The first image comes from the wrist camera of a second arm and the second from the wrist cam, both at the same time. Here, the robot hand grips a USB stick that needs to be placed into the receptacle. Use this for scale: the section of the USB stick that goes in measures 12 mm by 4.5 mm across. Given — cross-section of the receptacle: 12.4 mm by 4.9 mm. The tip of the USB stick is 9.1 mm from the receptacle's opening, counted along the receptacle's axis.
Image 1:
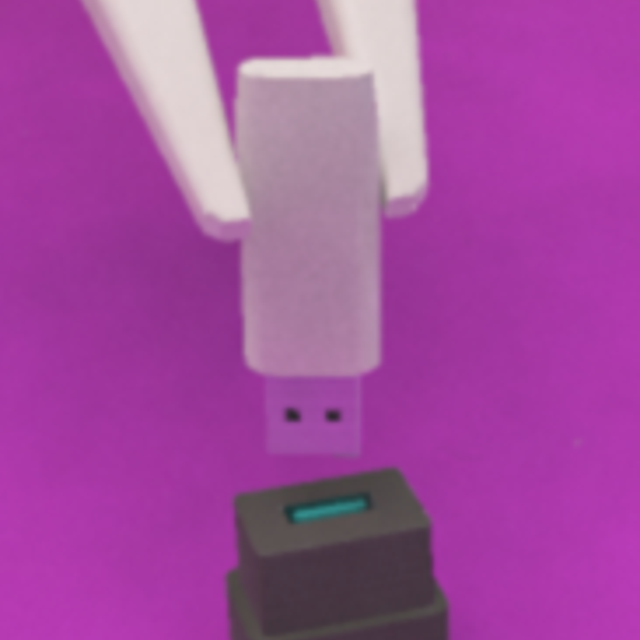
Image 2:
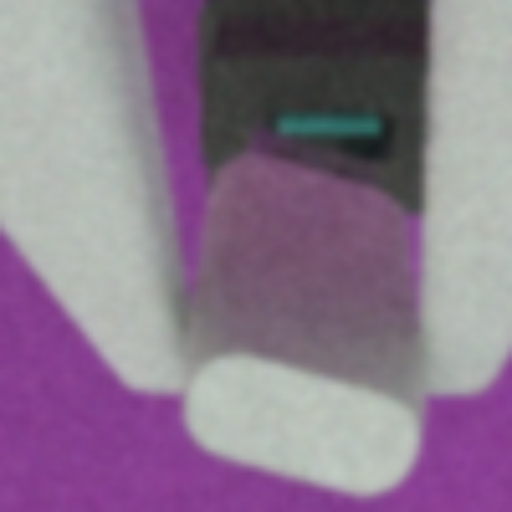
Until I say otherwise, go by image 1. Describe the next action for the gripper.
Tilt the USB stick's tail end 2 degrees closer to the camera, pivoting on its leading end. Twist it 19 degrees counterclockwise, as seen from its tail end. Move the USB stick 2 mm right. Then push it straight in.
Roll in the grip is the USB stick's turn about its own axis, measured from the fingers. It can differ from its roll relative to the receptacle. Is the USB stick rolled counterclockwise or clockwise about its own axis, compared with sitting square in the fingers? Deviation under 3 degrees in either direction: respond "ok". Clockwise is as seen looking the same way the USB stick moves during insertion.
Clockwise
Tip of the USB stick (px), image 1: (315, 447)
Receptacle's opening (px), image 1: (330, 507)
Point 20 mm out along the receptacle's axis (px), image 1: (324, 372)
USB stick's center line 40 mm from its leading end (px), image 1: (307, 149)
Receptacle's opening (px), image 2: (328, 137)
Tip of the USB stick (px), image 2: (308, 165)
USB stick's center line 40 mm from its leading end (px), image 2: (304, 360)
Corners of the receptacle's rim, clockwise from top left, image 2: (263, 113), (393, 114), (393, 161), (264, 161)
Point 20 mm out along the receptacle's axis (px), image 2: (321, 221)
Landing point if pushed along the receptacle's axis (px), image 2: (312, 130)
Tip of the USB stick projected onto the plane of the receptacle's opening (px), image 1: (318, 506)
